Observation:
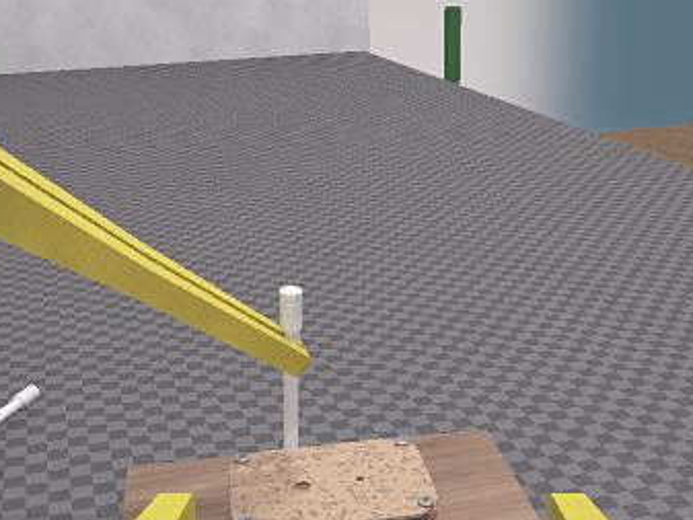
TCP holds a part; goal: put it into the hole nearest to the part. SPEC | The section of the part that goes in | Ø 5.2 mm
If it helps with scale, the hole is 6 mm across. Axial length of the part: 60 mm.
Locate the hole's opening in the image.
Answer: [301, 485]
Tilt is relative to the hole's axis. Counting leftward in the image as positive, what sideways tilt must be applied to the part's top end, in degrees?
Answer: 4°
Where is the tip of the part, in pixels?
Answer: [290, 450]
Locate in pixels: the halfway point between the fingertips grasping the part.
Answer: [301, 359]
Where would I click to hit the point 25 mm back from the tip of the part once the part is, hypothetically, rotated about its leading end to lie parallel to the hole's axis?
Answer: [286, 387]
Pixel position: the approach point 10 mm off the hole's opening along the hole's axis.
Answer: [299, 461]
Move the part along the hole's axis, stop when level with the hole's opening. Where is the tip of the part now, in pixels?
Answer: [293, 486]
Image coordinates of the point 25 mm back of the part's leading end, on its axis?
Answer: [290, 386]
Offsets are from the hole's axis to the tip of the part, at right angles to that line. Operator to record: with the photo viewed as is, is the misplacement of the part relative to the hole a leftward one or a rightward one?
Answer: Leftward
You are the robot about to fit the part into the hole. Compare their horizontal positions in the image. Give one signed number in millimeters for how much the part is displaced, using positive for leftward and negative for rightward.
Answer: +3 mm
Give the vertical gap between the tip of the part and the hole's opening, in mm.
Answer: 15
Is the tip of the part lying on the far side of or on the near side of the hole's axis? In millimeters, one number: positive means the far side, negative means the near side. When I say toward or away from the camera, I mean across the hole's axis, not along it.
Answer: 0
